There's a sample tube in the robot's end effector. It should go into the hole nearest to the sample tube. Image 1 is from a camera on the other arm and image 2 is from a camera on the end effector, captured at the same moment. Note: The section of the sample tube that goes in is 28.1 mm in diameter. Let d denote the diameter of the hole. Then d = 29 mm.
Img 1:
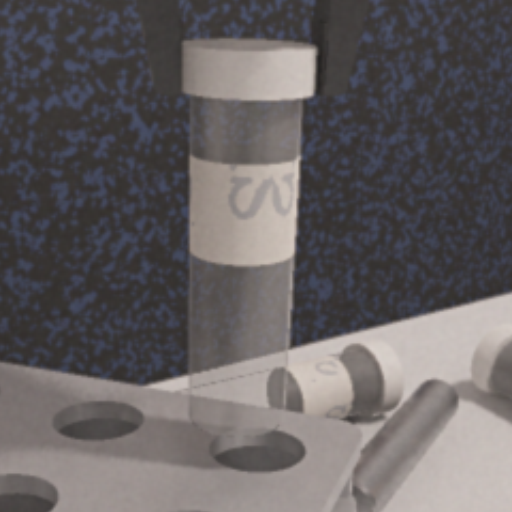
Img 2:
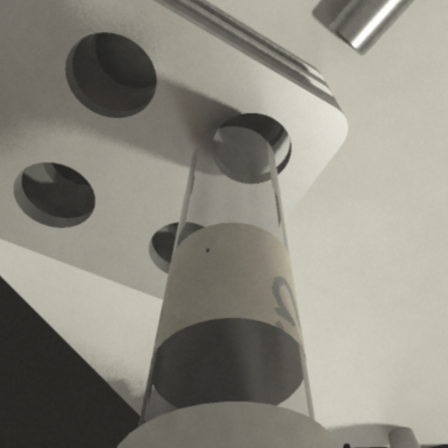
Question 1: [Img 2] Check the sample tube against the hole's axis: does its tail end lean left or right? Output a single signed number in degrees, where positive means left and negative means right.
0
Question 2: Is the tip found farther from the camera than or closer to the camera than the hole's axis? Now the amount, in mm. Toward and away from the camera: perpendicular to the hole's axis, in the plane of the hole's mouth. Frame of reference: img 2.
0.6 mm closer
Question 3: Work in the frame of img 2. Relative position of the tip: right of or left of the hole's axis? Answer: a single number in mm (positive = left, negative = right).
+6.4
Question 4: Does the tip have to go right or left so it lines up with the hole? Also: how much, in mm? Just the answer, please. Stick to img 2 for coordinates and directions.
6.4 mm right
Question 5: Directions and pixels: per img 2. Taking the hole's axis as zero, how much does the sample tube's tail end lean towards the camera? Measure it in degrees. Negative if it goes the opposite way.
-1
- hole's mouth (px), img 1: (257, 449)
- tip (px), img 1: (236, 417)
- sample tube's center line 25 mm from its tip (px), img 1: (239, 338)
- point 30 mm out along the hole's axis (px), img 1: (260, 355)
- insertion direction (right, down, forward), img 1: [-0.02, 0.91, 0.42]
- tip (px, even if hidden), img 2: (233, 162)
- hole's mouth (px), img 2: (251, 149)
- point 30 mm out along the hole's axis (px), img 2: (253, 195)
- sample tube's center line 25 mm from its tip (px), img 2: (232, 206)
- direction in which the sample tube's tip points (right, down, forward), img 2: [-0.07, -0.46, 0.88]
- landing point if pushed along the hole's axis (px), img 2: (234, 148)
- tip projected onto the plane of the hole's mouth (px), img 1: (236, 449)
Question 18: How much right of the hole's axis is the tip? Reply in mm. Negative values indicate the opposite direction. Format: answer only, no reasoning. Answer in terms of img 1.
-6.4
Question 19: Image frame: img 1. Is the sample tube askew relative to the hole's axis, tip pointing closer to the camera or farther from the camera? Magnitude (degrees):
1° farther
